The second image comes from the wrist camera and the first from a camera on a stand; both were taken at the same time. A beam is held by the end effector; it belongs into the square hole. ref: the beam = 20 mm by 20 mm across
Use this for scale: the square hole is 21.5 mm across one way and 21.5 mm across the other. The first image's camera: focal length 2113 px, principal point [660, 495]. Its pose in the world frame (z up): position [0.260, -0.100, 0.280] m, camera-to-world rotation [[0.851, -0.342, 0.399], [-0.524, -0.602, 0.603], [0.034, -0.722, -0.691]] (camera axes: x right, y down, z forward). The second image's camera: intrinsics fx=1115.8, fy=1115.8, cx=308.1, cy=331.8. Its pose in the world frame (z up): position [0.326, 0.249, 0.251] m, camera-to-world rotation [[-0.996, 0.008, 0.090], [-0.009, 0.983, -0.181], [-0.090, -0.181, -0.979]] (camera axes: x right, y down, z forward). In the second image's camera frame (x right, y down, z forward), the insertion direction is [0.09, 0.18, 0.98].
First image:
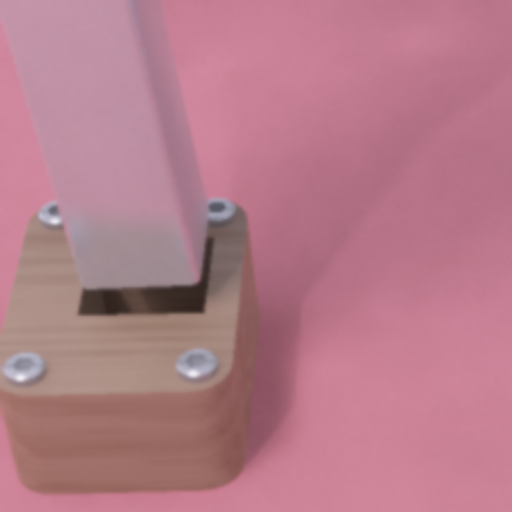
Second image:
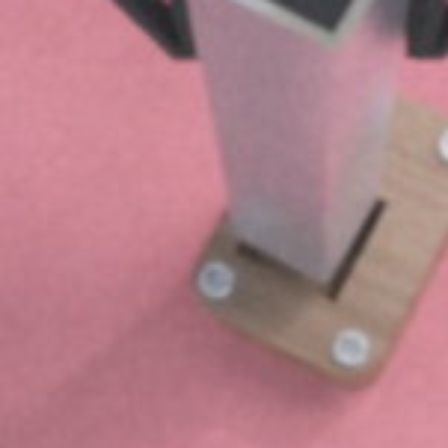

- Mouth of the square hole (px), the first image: [147, 276]
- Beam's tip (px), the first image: [146, 246]
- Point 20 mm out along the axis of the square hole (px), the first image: [131, 181]
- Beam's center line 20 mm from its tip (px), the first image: [122, 156]
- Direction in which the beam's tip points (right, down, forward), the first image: [0.01, 0.65, 0.76]
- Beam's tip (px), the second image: [305, 213]
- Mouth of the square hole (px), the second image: [311, 227]
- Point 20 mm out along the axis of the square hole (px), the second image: [300, 195]
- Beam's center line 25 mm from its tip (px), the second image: [304, 159]
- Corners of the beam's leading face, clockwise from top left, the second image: [284, 143], [380, 193], [326, 285], [229, 233]
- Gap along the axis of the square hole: 0.0068 m
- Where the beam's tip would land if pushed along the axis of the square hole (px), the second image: [308, 223]
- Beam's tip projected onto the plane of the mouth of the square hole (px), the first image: [151, 277]
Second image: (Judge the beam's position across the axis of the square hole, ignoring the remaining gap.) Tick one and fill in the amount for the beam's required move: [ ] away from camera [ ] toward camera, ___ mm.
Toward camera, 0.9 mm
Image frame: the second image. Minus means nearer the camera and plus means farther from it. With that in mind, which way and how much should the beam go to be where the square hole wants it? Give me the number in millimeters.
-0.9 mm
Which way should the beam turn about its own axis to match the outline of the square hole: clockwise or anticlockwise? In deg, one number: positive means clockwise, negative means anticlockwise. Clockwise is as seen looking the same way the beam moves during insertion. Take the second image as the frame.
-1
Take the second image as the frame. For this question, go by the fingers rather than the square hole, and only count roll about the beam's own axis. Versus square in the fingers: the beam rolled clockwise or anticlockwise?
Clockwise
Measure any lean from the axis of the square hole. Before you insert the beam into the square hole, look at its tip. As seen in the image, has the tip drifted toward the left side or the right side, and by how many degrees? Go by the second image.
The left side, 6 degrees
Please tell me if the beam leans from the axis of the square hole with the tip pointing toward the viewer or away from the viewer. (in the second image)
Toward
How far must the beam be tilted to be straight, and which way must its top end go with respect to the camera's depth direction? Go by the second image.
2 degrees, top end toward the camera
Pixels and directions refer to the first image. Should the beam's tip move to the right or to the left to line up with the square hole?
Left
